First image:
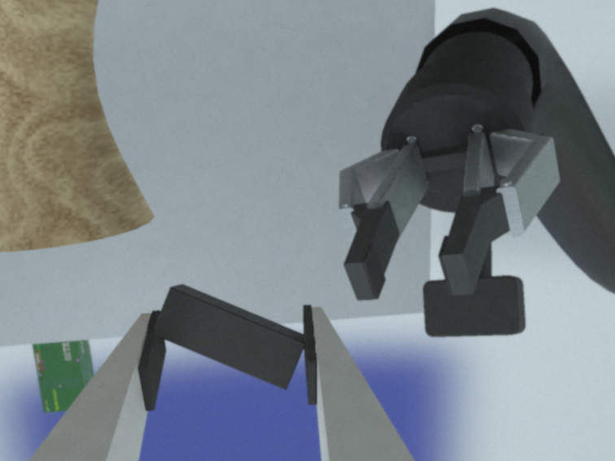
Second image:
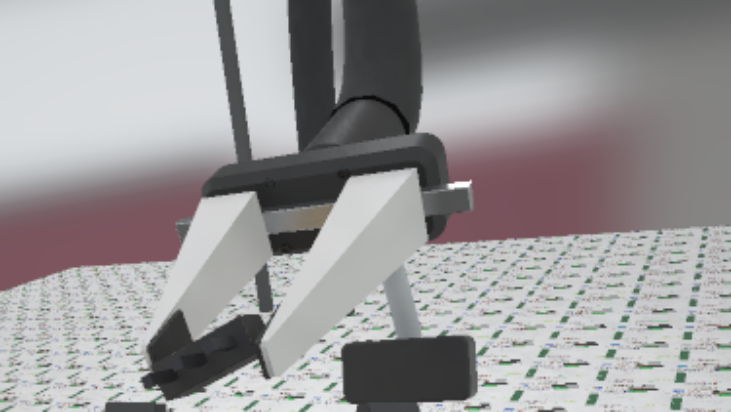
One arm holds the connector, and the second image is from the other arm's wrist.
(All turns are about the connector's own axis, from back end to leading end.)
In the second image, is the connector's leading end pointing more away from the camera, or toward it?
Toward
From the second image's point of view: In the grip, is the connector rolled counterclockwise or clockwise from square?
Counterclockwise
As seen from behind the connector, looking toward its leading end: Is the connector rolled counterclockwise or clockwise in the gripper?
Clockwise
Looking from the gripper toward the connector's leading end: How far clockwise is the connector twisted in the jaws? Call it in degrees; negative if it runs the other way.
24
